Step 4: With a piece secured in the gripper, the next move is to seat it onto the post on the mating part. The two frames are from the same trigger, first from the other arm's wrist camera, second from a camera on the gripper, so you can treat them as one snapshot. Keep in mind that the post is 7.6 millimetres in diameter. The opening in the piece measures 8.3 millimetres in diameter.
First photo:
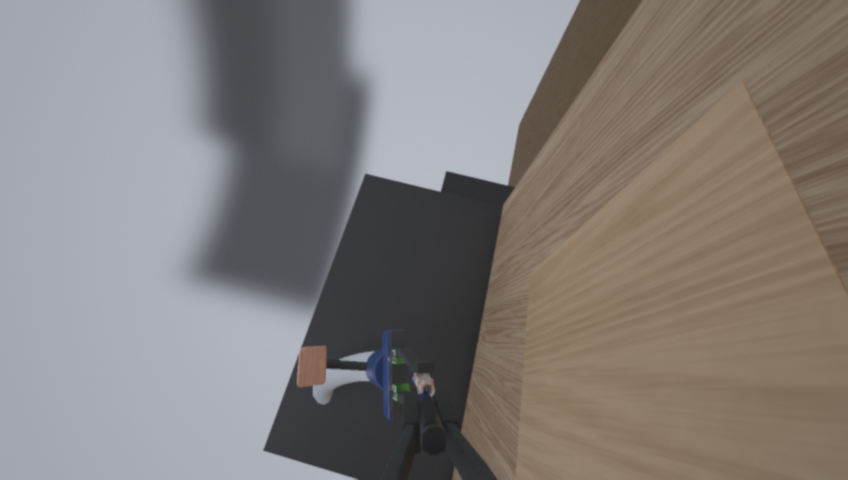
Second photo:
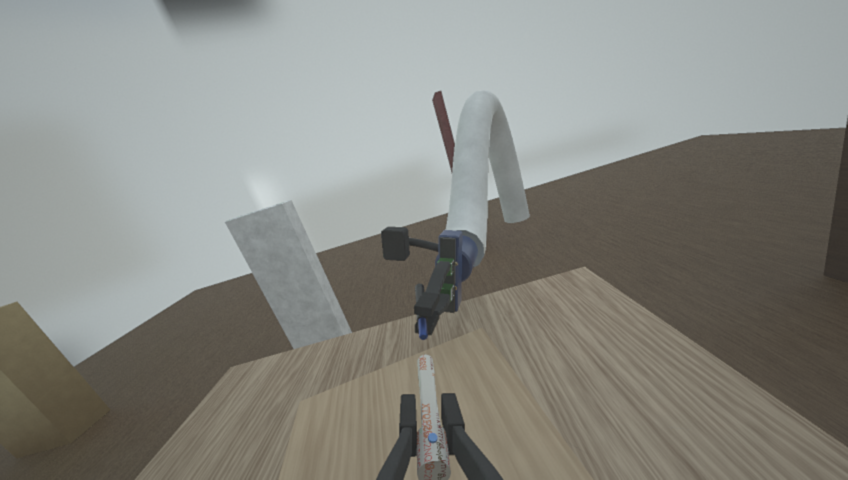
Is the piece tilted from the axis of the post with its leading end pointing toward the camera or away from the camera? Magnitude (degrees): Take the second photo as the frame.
2° away
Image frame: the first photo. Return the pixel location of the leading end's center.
(427, 390)
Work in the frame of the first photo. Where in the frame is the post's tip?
(425, 396)
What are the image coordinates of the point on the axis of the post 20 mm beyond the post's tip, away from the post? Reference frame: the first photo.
(424, 391)
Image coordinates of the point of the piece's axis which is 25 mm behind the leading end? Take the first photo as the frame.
(425, 385)
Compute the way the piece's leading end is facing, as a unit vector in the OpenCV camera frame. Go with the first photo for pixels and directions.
[0.07, -0.33, -0.94]
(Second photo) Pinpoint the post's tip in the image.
(423, 337)
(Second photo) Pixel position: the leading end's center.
(425, 361)
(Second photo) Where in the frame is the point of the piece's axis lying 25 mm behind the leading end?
(427, 384)
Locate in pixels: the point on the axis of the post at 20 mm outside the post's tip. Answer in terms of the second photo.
(424, 352)
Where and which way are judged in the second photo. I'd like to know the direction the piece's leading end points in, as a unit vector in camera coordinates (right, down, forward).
[-0.05, -0.26, 0.96]
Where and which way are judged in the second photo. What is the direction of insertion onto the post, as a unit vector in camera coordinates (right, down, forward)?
[-0.05, -0.30, 0.95]
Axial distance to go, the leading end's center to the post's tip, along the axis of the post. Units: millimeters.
26.8 mm
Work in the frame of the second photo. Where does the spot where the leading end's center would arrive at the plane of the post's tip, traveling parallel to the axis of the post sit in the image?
(423, 339)
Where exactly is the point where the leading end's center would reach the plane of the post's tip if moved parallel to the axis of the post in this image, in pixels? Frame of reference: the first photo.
(428, 396)
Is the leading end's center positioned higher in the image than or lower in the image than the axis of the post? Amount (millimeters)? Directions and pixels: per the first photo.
0.1 mm higher
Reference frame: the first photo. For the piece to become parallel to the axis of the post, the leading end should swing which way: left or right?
left
